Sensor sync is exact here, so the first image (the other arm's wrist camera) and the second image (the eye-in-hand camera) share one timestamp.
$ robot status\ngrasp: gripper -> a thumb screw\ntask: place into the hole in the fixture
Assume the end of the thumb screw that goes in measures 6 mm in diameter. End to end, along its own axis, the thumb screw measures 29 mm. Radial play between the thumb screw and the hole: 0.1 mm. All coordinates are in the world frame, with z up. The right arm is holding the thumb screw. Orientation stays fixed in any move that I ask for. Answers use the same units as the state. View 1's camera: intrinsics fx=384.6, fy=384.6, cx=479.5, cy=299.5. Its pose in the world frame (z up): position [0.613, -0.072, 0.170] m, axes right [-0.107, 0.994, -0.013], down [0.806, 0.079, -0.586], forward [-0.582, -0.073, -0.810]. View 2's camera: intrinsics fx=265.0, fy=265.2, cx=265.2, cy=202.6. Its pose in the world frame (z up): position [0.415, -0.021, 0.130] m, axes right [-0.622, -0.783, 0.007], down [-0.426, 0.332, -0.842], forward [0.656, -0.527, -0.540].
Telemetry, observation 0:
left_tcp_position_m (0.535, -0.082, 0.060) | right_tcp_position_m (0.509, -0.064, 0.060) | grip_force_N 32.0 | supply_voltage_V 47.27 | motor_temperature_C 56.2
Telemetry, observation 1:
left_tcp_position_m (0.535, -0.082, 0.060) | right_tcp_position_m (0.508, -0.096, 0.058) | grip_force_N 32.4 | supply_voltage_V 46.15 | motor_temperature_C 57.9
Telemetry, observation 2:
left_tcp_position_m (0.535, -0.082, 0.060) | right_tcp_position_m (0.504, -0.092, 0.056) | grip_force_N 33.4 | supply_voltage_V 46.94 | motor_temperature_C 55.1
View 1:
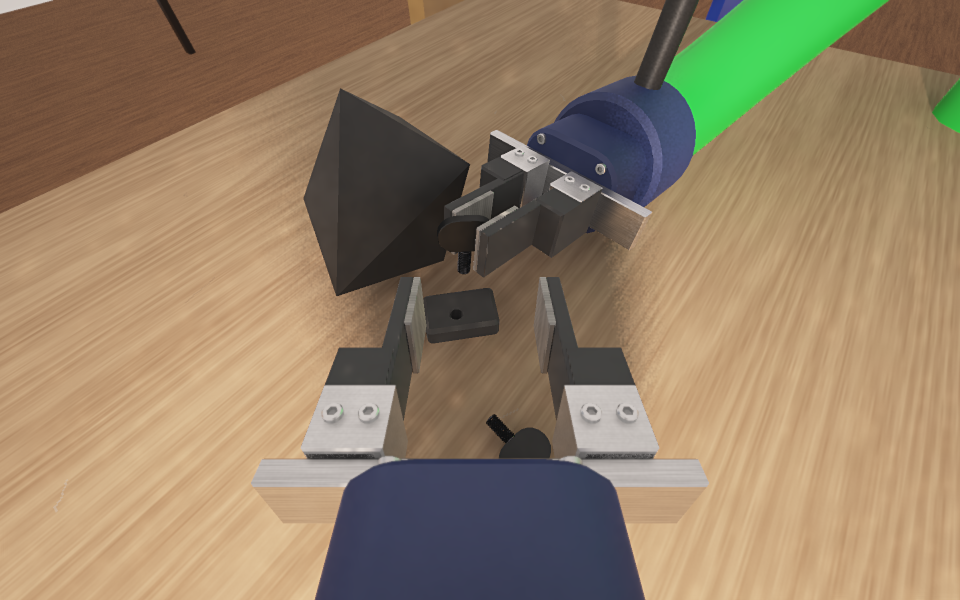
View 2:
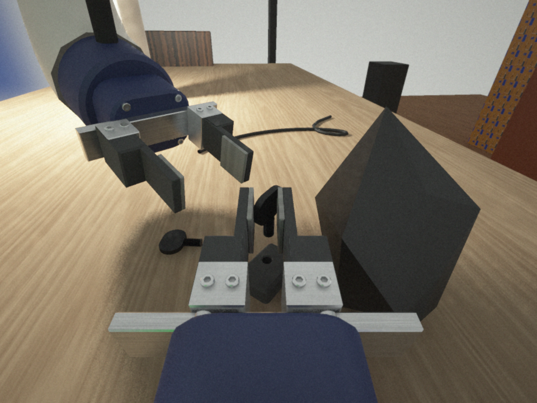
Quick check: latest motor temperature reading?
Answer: 55.1 C
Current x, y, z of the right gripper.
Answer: (0.504, -0.092, 0.056)
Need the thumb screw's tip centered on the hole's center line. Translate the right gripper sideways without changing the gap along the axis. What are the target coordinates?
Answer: (0.510, -0.096, 0.056)
